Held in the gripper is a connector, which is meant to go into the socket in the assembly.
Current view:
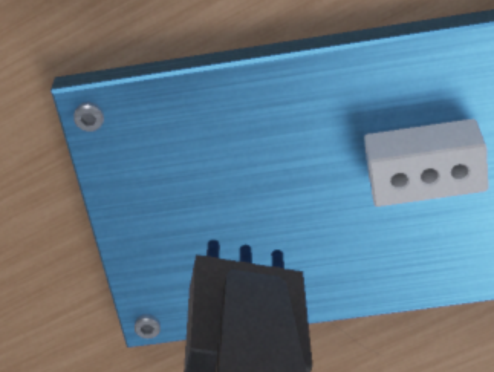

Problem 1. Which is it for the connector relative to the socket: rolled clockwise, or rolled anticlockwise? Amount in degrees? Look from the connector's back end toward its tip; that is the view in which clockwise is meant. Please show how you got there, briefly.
Across its tip, its midline runs from (207, 243) to (283, 255)
Matched to the socket, that would run from (207, 255) to (283, 244)
So it's rolled about 20° clockwise
Answer: Clockwise, 20°
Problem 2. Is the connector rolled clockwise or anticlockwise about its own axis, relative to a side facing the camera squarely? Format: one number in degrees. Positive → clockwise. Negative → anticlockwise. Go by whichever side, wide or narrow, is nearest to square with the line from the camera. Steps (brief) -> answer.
Across its tip, its midline runs from (207, 243) to (283, 255)
Square to the camera, that would run from (207, 250) to (283, 249)
So it's rolled about 12° clockwise
Answer: +12
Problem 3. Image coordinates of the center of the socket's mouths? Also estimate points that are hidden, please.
(429, 176)
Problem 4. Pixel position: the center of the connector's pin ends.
(245, 249)
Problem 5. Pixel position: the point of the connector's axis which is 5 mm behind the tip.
(245, 267)
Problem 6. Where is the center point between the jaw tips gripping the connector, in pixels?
(248, 302)
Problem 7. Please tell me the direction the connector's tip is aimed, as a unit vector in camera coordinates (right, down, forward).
[-0.01, -0.52, 0.86]
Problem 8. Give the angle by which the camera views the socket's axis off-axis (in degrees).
32°
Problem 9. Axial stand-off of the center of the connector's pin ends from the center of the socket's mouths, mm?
17.5 mm
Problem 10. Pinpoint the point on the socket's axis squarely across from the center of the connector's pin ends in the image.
(445, 234)
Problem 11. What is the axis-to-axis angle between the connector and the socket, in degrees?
3°
